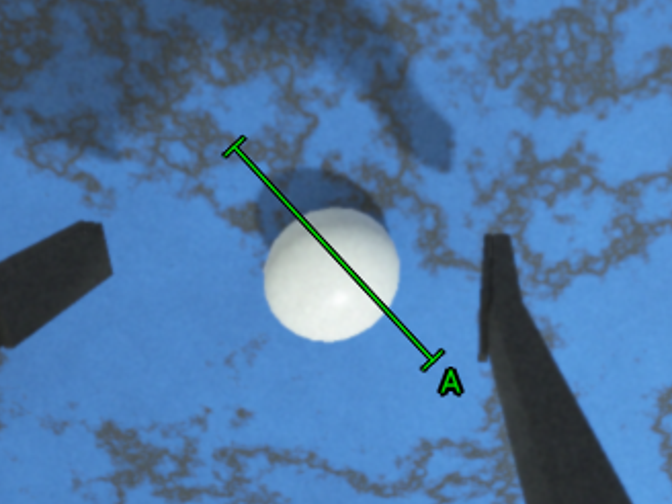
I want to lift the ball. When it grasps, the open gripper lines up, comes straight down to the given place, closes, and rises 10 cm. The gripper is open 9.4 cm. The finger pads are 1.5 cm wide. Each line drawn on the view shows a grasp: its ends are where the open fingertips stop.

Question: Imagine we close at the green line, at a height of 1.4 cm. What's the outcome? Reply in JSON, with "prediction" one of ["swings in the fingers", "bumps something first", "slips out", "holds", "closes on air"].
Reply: {"prediction": "holds"}
